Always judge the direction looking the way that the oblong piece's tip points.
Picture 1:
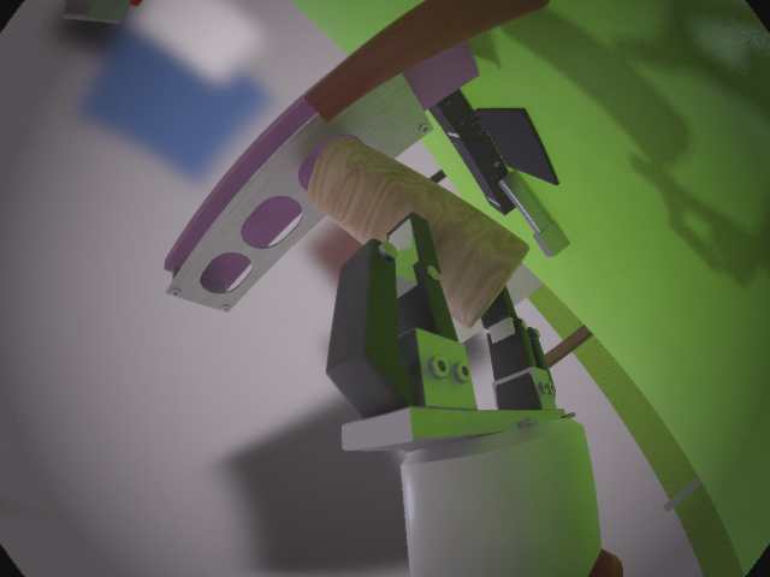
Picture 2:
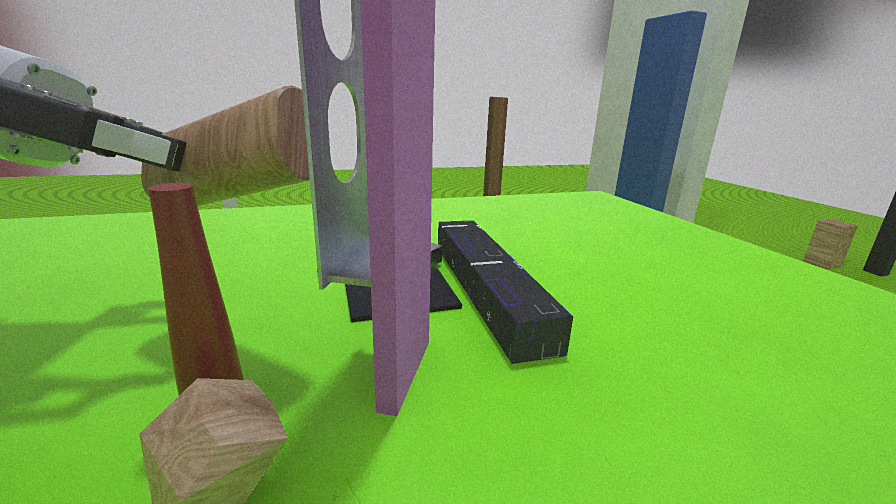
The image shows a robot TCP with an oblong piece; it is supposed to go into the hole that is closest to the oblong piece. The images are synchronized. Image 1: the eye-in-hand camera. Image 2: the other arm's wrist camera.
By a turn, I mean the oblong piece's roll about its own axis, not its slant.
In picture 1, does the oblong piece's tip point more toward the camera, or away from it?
Away
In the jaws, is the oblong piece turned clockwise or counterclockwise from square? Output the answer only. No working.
Counterclockwise
